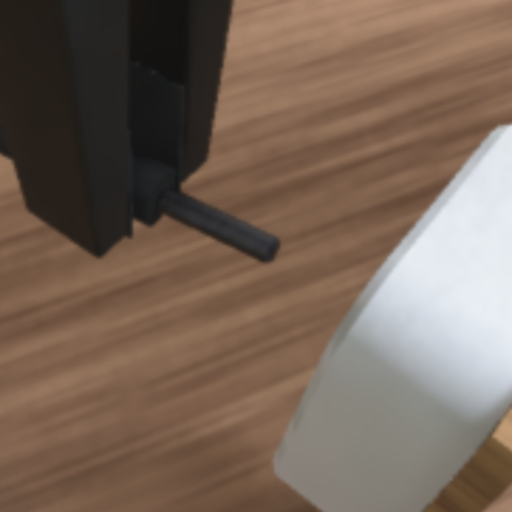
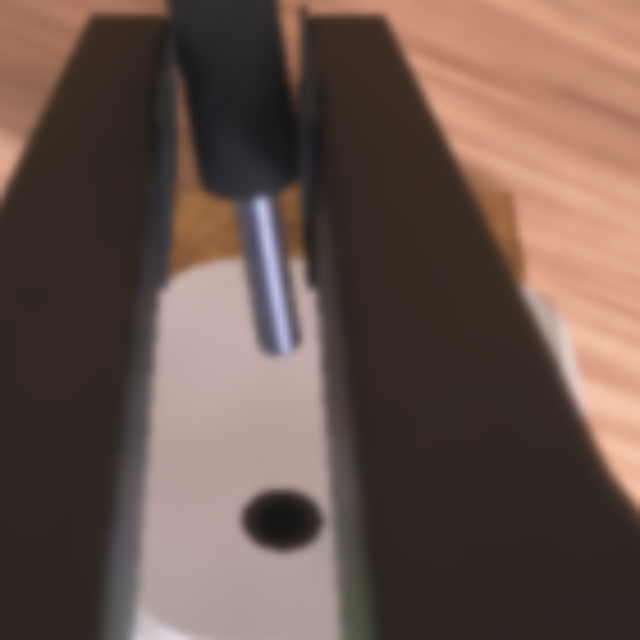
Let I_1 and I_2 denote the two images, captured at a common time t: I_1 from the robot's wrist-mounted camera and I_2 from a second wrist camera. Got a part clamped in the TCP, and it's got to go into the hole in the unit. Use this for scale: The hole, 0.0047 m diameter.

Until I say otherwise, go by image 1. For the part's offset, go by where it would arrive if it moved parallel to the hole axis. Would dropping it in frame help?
No

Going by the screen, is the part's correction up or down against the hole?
The correction is up on the screen.

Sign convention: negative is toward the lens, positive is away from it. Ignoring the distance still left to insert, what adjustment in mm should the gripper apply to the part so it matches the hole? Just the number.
-5.0

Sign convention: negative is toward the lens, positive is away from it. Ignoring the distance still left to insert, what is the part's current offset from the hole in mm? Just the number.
5.0

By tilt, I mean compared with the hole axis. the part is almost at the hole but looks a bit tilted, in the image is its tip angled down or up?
its tip is angled up.

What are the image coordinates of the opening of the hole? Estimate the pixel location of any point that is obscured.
[379, 293]

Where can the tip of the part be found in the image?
[275, 252]

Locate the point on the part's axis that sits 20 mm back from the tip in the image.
[149, 192]

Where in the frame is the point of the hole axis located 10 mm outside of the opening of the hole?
[317, 248]

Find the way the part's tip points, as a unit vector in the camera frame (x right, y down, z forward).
[0.84, 0.42, -0.34]

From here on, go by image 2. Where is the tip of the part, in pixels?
[280, 347]

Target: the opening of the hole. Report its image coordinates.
[282, 520]

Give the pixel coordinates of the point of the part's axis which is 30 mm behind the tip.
[229, 45]

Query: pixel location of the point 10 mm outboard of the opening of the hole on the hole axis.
[283, 441]

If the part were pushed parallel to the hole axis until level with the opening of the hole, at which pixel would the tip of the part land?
[279, 469]

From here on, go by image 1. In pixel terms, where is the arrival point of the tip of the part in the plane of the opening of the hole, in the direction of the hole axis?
[365, 318]

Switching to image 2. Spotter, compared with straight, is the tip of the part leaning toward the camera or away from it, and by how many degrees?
Toward the camera, 5.8°

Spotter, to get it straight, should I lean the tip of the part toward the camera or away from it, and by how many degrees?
Away from the camera, 5.8°

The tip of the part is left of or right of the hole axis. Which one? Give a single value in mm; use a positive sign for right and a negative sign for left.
-0.4

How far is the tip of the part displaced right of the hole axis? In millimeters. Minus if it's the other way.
-0.4
